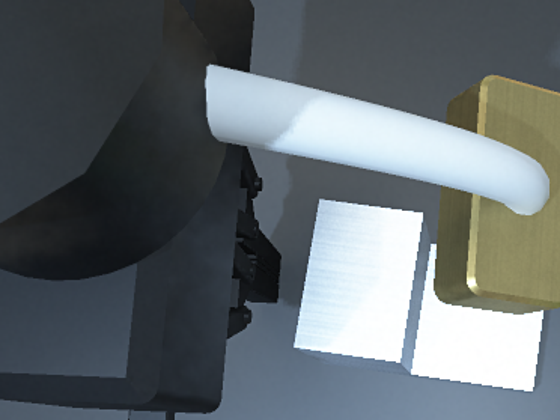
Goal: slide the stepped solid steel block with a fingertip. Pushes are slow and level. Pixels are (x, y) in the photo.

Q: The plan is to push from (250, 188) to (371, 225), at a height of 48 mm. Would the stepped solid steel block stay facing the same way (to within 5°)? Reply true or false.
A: false
